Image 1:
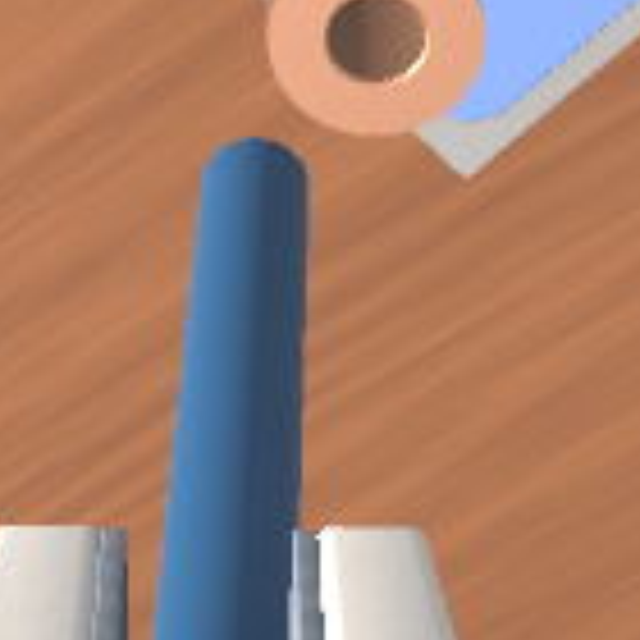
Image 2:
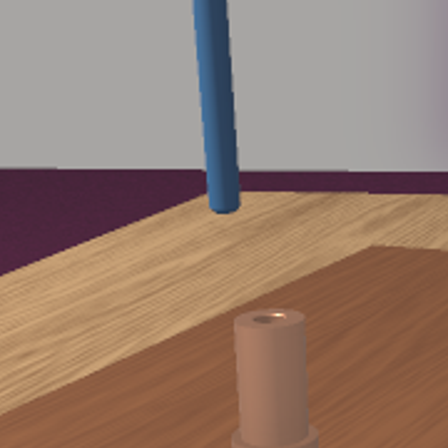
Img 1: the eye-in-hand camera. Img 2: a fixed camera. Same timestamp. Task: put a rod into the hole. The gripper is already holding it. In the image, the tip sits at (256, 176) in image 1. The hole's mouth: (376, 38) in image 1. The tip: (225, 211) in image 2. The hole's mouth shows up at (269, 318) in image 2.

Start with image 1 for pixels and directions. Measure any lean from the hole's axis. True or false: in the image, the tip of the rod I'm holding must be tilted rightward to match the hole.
False

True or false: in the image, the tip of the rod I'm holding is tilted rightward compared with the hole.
True

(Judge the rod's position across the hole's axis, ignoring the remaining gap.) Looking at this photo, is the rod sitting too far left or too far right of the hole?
It's sitting too far left.

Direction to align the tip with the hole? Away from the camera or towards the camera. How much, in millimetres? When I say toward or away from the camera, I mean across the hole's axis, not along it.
0.7 mm away

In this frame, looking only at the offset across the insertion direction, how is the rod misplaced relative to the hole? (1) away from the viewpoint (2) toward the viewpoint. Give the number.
2

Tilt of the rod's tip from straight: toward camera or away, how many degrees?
Toward, 2°

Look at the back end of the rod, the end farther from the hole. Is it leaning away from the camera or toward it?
Away

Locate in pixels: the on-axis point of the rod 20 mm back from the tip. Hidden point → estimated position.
(242, 371)

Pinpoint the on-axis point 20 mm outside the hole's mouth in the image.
(390, 172)

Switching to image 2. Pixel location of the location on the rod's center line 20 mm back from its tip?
(216, 96)

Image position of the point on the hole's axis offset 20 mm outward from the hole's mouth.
(264, 213)

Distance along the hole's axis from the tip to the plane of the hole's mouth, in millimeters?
21.3 mm

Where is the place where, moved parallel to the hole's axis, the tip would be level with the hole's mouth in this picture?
(232, 323)

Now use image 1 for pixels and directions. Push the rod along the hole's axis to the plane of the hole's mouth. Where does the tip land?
(258, 34)

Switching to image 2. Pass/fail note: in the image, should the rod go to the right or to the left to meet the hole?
To the right

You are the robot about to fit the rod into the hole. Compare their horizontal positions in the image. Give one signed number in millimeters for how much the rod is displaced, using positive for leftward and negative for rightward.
+7.2 mm
